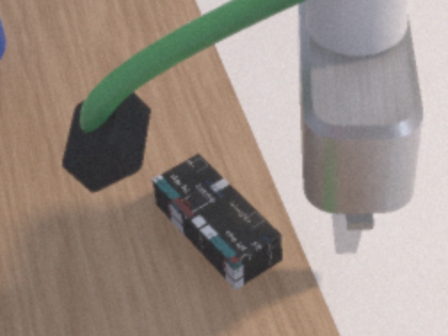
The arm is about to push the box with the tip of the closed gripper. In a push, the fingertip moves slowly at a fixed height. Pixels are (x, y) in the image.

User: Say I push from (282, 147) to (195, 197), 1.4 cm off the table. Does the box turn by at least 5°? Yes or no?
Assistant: Yes
